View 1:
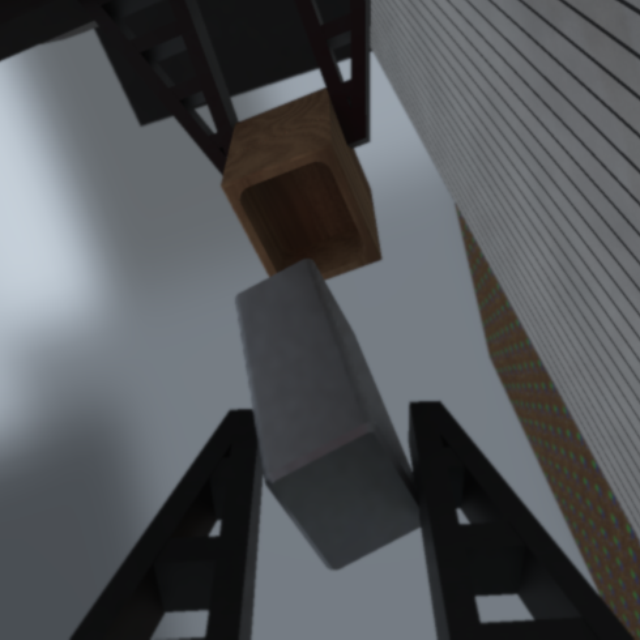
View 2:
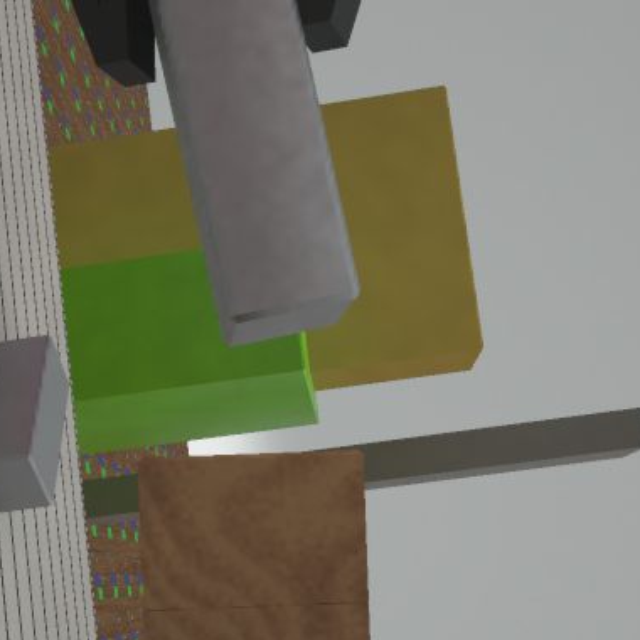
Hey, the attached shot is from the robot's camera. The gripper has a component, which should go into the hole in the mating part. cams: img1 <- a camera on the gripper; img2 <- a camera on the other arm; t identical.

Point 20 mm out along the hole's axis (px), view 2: (242, 245)

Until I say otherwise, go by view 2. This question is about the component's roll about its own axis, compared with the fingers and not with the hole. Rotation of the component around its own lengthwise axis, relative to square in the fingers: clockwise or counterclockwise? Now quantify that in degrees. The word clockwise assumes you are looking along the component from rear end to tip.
24° counterclockwise
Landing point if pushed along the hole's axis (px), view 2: (293, 457)

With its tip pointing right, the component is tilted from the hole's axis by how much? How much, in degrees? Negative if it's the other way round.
10
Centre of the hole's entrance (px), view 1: (304, 225)
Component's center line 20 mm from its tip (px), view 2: (245, 131)
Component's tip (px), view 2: (288, 324)

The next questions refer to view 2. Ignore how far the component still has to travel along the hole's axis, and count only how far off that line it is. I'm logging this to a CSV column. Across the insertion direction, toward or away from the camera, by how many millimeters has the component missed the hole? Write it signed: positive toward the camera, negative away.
-8

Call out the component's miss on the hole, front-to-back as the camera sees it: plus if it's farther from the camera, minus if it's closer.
+8 mm
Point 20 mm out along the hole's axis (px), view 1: (302, 291)

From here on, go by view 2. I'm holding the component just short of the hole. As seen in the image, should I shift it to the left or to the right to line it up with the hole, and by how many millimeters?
To the left, 4 mm

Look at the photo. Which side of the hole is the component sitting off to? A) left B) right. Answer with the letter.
B
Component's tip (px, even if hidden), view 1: (296, 316)
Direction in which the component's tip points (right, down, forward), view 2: [0.22, 0.98, 0.01]
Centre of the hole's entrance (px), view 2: (250, 457)
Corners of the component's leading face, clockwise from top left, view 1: (237, 296), (307, 259), (351, 335), (285, 370)

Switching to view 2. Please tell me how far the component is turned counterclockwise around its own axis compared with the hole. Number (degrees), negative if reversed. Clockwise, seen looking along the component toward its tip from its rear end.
3
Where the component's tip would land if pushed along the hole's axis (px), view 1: (297, 270)

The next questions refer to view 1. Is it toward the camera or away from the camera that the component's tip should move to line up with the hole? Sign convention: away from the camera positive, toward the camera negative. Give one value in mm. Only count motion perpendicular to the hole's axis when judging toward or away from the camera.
-9

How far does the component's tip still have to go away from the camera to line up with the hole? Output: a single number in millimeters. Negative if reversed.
-9
